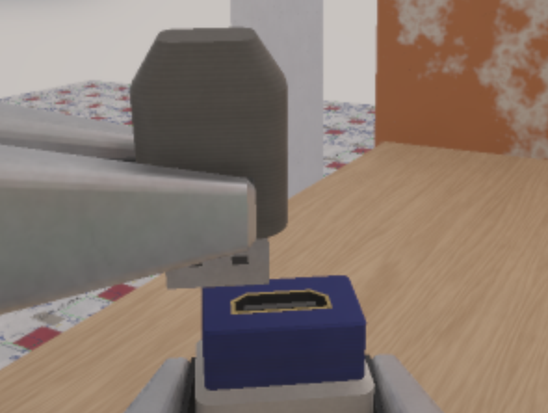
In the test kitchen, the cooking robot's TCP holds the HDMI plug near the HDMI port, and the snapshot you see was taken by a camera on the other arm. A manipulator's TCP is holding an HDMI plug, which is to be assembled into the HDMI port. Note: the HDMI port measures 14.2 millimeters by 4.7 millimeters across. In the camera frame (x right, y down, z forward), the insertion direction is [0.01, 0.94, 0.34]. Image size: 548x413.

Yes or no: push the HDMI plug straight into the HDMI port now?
No. Swing the HDMI plug's back end 5 degrees away from the camera, pivoting on its leading end. Move the HDMI plug 9 mm right and 8 mm away from the camera. Then push it straight in.
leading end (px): [218, 278]
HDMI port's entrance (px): [280, 301]
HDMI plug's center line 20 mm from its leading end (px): [212, 147]
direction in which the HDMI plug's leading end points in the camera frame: [0.01, 0.91, 0.42]
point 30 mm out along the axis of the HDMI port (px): [278, 115]
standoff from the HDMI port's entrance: 9 mm
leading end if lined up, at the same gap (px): [279, 248]
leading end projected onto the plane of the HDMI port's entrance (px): [220, 334]
